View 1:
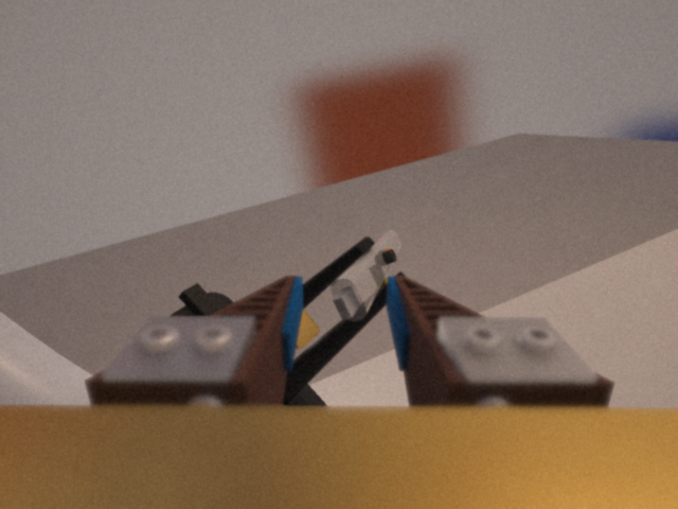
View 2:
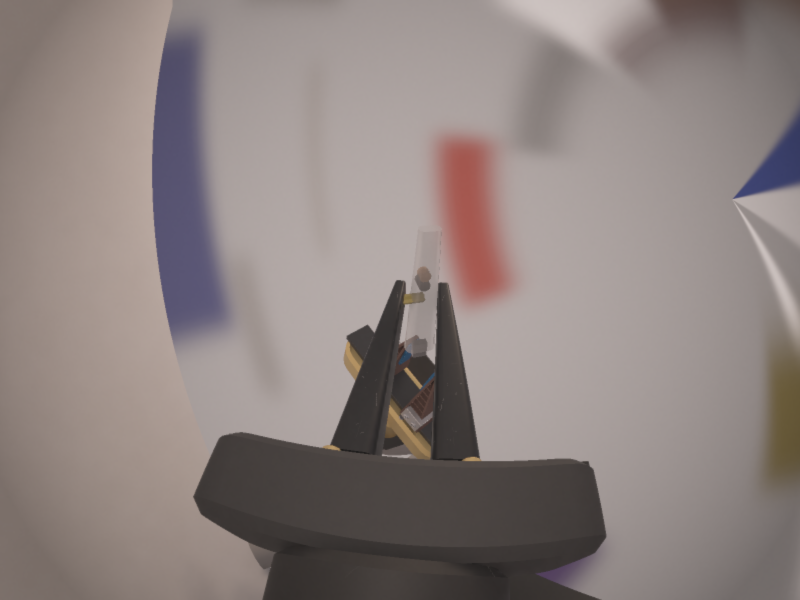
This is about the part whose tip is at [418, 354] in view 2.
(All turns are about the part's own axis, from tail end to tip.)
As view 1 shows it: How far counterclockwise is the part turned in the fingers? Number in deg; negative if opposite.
-20
